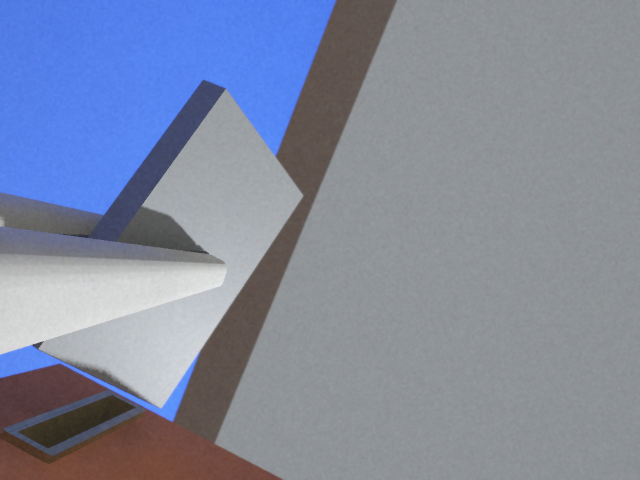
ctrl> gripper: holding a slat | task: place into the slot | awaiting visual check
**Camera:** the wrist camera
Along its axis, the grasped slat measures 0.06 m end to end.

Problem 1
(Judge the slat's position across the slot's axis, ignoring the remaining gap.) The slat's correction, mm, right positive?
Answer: 1 mm
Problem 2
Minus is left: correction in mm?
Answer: 1 mm
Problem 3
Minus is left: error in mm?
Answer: -1 mm
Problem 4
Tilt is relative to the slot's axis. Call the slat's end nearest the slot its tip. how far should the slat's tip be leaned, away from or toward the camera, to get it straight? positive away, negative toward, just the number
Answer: +11°
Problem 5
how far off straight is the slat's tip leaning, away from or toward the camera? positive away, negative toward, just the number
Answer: -11°
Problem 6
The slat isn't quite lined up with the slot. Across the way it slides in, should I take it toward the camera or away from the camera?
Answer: away
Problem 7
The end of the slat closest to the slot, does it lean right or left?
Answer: It leans left.
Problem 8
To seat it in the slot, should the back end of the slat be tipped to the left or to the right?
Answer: left
